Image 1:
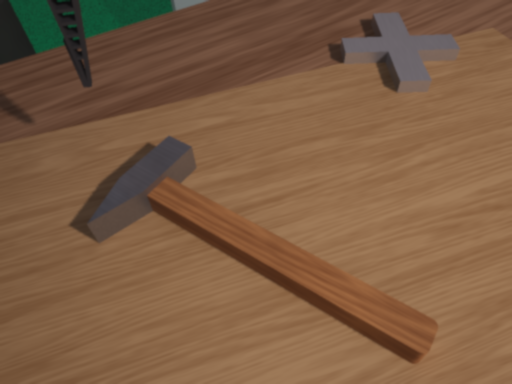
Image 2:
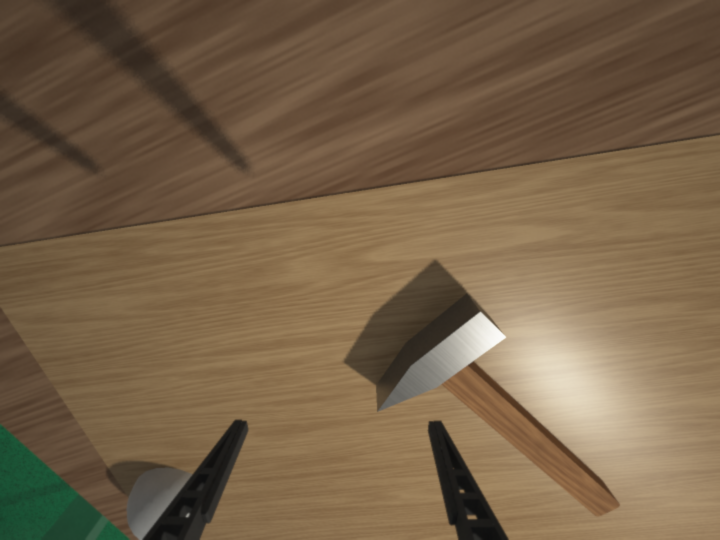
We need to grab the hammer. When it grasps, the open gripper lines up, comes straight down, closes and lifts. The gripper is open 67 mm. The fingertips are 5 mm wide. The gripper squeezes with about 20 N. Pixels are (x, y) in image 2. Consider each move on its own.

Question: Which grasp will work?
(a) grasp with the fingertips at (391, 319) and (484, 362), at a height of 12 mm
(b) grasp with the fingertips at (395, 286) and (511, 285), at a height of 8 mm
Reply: (a)
